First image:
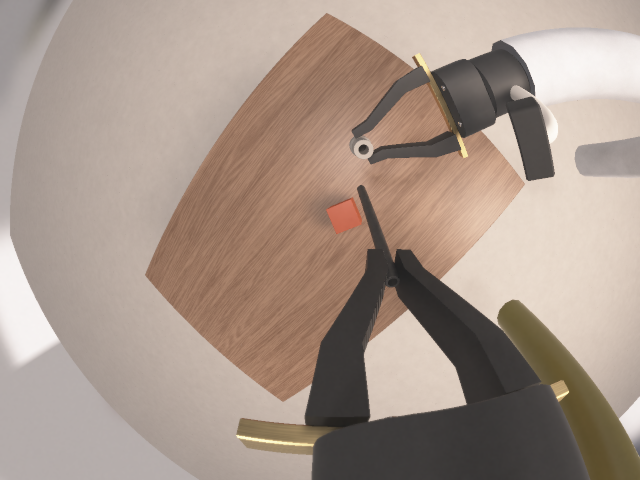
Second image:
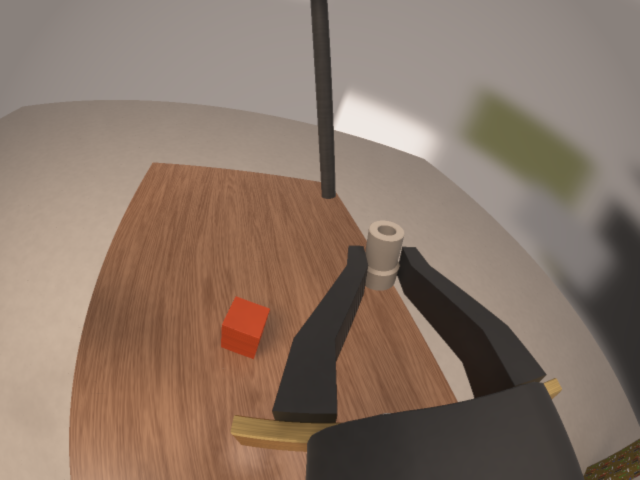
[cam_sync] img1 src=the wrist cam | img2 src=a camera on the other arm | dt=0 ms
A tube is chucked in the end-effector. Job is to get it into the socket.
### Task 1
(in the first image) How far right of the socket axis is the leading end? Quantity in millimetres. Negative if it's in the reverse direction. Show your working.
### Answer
Leading end at (361, 188), socket at (363, 149)
Gap along the axis ≈ 7.1 mm
Pushed straight in, it lands at (360, 186)
Its miss has a component of 1.6 px left
Scale that way ≈ 1.14 px/mm
Offset = 1.6 / 1.14 = 1.4 mm
Answer: -1.4

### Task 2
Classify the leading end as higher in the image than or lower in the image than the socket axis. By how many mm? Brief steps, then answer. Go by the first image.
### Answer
Leading end at (361, 188), socket at (363, 149)
Gap along the axis ≈ 7.1 mm
Pushed straight in, it lands at (360, 186)
Its miss has a component of 37.1 px down in the image
Scale that way ≈ 1.11 px/mm
Offset = 37.1 / 1.11 = 33.4 mm
Answer: 33.4 mm lower

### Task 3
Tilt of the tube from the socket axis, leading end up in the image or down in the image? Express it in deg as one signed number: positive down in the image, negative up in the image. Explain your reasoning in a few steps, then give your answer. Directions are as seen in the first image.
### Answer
Leading end at (361, 188)
50 mm back along its center line: (370, 215)
If it were straight, that would be at (369, 210)
The difference has a component of 4.5 px down in the image
At about 1.35 px/mm, that's 4.5 / 1.35 = 3.3 mm
Its back end leans asin(3.3 / 50) = 4° that way, so its leading end points up in the image
Answer: -4

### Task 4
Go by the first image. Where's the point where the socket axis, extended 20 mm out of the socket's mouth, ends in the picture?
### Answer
(366, 153)

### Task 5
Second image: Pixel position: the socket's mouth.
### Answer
(386, 229)

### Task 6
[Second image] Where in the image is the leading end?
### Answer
(328, 195)

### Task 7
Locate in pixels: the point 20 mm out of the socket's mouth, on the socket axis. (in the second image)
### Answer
(393, 191)

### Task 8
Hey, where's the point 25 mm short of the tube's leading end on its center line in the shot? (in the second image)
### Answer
(326, 148)

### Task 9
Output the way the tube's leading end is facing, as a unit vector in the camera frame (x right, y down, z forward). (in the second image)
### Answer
[0.05, 0.82, 0.57]

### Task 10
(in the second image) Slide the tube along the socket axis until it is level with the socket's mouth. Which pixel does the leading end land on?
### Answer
(328, 208)
